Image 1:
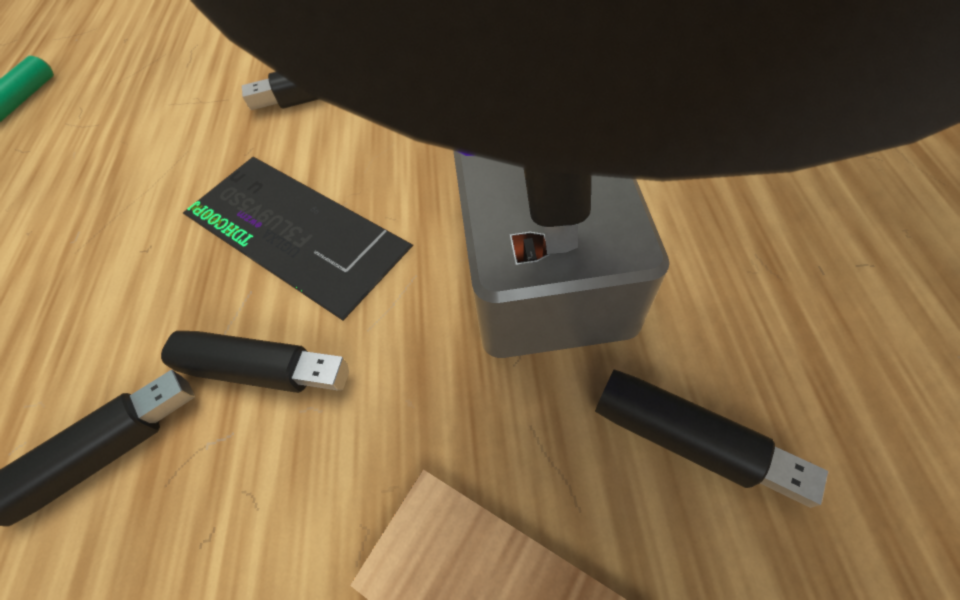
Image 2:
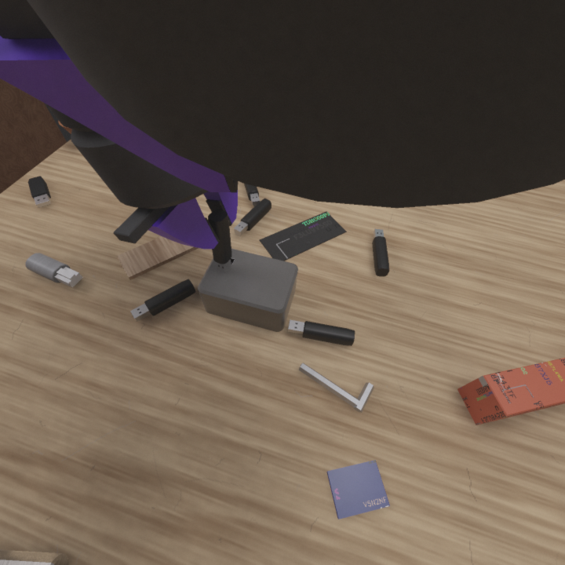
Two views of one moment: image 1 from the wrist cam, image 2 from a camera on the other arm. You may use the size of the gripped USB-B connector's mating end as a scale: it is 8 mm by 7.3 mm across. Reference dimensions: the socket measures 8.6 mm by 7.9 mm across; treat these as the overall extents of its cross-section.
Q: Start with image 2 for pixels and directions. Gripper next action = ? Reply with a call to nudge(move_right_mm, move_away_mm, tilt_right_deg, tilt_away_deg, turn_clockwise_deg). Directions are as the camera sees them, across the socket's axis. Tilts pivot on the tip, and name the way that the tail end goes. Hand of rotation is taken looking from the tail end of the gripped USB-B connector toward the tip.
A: nudge(3.7, 6.9, -3, -6, -10)
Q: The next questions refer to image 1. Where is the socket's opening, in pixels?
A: (530, 246)
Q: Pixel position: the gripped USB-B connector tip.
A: (561, 239)
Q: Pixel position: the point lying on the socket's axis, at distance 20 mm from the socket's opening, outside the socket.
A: (531, 187)
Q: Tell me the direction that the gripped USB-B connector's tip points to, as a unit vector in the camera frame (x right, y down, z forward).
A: [0.18, 0.49, 0.85]
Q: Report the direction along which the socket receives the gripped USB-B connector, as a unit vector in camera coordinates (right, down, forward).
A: [0.07, 0.52, 0.85]
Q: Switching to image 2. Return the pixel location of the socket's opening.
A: (227, 261)
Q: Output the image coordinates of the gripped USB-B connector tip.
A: (224, 268)
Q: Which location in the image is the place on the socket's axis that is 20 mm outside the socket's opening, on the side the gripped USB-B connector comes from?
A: (224, 244)
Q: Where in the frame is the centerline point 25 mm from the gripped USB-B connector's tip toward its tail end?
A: (221, 244)
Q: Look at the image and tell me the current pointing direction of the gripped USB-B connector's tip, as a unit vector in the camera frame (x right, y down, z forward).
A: [-0.06, 0.65, 0.76]
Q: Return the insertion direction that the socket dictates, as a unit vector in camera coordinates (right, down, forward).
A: [-0.04, 0.56, 0.83]
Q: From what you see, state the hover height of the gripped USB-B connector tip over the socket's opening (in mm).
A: 0.6
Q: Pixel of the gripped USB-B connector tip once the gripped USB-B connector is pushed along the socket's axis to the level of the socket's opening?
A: (224, 269)
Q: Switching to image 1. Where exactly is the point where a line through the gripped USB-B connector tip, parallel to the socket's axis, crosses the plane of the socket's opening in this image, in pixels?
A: (561, 241)
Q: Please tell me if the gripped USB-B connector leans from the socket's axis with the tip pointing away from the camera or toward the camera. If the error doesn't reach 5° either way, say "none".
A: none
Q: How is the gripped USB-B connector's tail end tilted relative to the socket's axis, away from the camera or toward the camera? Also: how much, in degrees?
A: 2° toward
